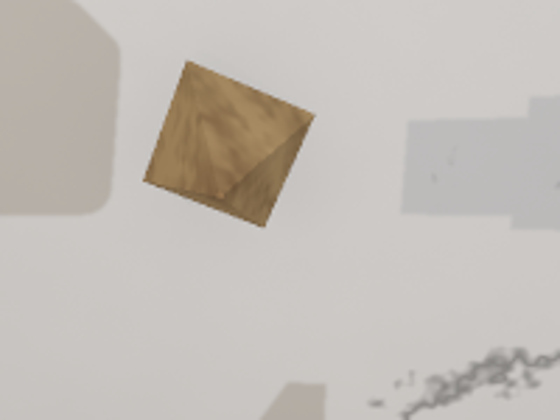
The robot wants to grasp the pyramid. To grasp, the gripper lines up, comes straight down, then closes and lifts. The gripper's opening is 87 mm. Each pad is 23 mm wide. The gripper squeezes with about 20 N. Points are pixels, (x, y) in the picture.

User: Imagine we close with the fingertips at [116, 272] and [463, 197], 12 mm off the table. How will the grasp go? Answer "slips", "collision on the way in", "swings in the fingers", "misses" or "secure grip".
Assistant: slips
